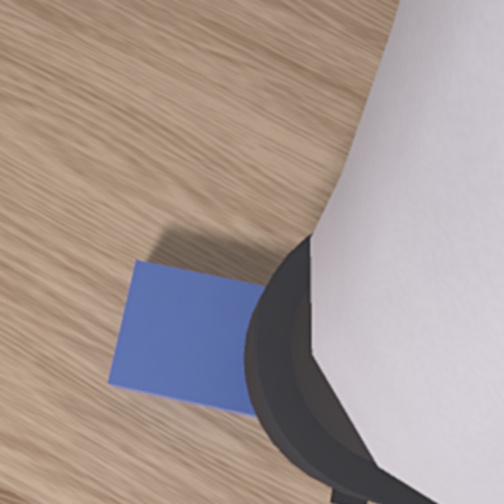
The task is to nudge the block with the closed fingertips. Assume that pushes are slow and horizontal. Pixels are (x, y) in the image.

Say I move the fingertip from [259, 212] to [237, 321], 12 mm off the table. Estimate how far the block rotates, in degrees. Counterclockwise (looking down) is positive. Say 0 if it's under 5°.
-14

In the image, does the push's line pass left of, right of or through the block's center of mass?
Right of it

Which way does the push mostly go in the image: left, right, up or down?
down
